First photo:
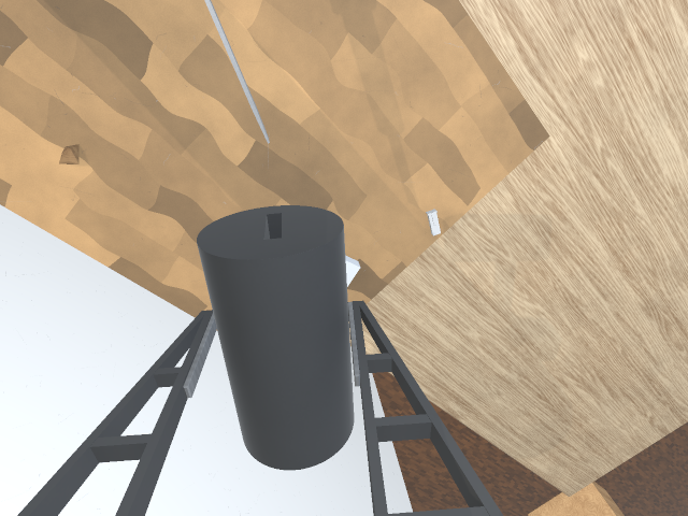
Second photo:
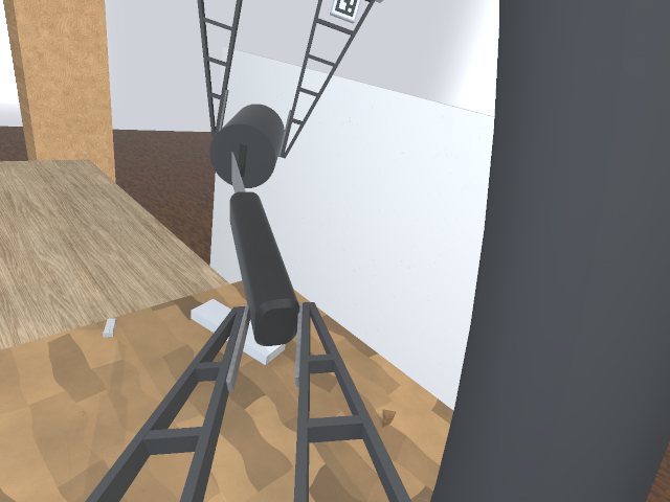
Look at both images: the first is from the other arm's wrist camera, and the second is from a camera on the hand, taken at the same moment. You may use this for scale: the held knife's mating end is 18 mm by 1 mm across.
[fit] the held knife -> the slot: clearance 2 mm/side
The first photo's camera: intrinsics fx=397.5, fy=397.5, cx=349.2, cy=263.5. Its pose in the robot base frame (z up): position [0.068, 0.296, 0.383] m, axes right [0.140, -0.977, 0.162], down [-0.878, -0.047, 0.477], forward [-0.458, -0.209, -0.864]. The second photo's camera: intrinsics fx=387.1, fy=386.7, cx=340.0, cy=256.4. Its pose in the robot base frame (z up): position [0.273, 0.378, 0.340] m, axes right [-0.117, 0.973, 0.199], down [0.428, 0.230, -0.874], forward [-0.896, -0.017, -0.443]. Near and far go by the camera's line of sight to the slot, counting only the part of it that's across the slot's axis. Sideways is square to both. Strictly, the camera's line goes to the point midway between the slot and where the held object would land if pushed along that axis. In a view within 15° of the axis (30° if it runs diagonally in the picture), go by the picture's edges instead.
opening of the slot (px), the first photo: [273, 225]
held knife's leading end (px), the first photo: [267, 139]
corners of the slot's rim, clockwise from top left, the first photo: [266, 214], [281, 212], [281, 237], [263, 239]
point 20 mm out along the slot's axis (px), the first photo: [264, 159]
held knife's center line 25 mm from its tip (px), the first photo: [224, 38]
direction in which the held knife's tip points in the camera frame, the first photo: [0.33, 0.84, 0.43]
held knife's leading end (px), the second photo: [232, 165]
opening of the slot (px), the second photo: [242, 161]
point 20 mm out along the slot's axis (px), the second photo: [236, 170]
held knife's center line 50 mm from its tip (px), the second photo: [242, 202]
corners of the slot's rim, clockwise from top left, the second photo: [239, 144], [247, 145], [244, 177], [236, 175]
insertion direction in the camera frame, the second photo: [-0.05, -0.50, 0.86]
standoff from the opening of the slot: 26 mm
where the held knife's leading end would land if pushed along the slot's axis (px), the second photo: [239, 154]
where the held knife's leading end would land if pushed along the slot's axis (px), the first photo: [279, 229]
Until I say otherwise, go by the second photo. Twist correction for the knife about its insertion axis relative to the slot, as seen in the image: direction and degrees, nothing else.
clockwise 4°
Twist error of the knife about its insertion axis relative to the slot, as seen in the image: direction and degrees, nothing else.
counterclockwise 4°
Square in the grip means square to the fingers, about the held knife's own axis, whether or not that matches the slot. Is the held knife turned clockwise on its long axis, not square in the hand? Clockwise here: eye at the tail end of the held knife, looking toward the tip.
yes
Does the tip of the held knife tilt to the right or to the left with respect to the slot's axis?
left
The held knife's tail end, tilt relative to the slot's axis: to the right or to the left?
right
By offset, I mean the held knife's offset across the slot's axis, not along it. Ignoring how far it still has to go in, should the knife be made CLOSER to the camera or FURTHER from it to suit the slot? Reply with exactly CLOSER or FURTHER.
FURTHER
